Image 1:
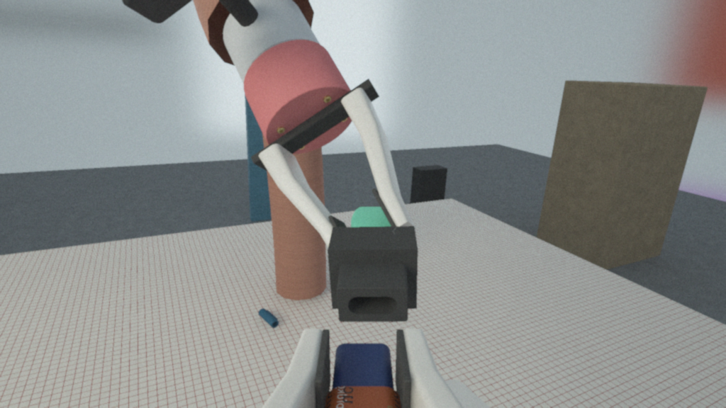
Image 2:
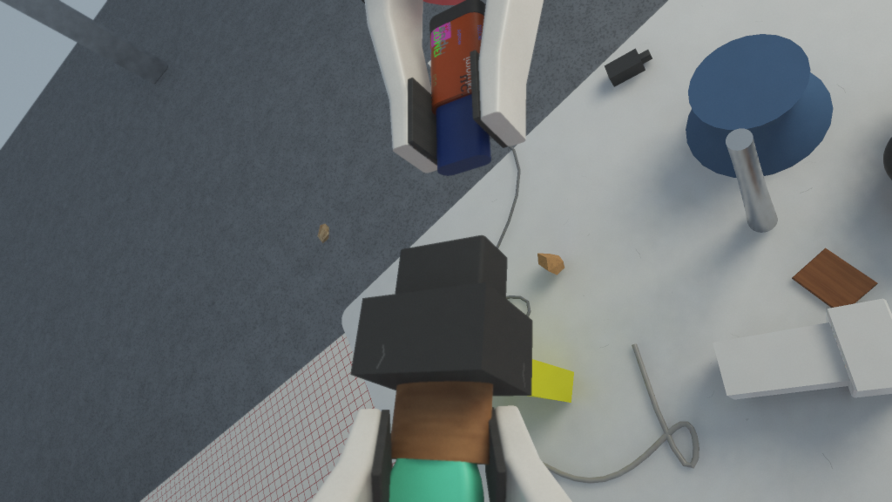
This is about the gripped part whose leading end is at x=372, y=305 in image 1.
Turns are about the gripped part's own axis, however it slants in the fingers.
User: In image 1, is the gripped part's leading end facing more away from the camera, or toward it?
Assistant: toward

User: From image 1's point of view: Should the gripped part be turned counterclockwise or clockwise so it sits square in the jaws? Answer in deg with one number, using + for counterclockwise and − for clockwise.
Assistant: 30.5
